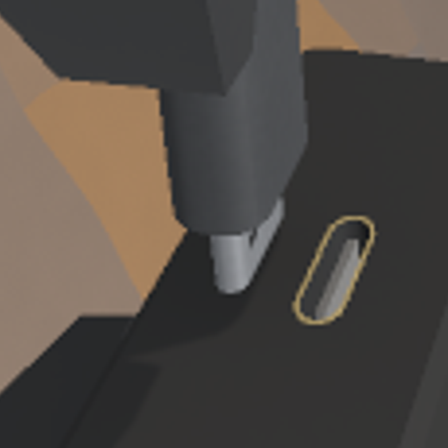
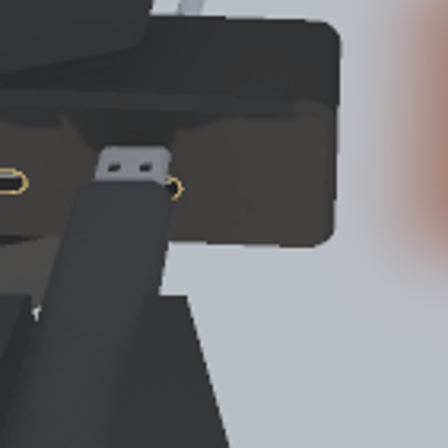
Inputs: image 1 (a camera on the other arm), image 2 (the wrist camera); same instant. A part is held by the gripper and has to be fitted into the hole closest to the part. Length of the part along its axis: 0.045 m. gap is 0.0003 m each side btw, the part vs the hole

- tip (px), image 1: [250, 248]
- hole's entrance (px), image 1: [336, 267]
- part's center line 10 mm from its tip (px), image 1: [240, 144]
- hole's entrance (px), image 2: [143, 186]
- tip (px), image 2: [136, 153]
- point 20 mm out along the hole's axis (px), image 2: [105, 338]
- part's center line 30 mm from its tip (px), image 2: [76, 404]
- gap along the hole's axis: 1.1 mm
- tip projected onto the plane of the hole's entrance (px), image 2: [138, 146]
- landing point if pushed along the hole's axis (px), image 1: [252, 259]
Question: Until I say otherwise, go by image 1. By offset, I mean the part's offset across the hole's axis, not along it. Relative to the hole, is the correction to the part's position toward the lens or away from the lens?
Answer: Toward the lens
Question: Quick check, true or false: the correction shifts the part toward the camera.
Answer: True
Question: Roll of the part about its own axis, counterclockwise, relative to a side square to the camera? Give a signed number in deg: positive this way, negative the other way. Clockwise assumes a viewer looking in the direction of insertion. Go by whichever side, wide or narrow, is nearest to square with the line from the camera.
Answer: -28
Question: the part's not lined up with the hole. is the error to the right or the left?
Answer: to the left
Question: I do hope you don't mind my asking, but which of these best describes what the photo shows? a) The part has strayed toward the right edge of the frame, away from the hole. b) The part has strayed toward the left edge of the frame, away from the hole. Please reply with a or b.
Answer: b
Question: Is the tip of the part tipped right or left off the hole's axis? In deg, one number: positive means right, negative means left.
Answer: -1
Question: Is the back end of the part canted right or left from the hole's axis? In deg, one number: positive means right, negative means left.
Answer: 1
